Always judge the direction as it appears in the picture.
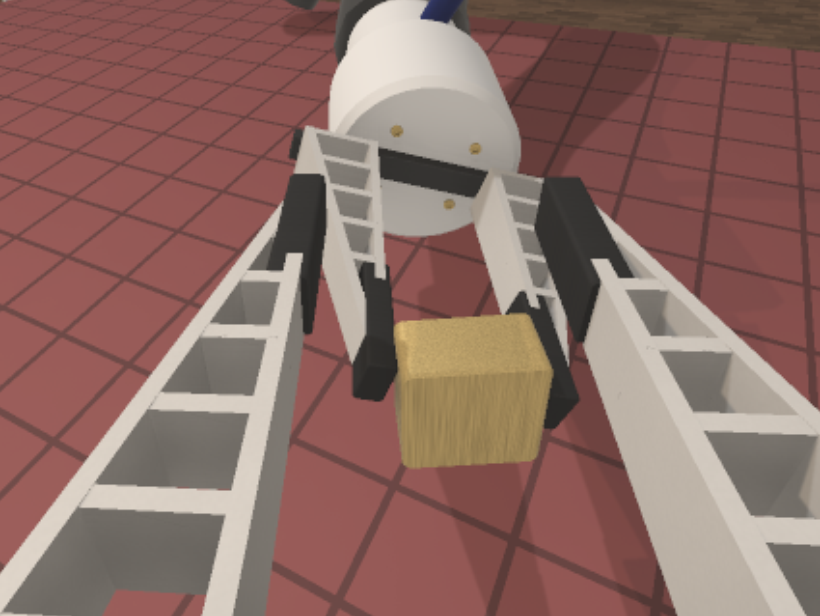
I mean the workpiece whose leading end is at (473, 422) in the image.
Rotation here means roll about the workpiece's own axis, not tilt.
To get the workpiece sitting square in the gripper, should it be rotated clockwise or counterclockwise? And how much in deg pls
18.2 deg clockwise

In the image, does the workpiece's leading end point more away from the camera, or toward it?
toward

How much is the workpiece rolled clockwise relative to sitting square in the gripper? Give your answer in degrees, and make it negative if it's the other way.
-18.2
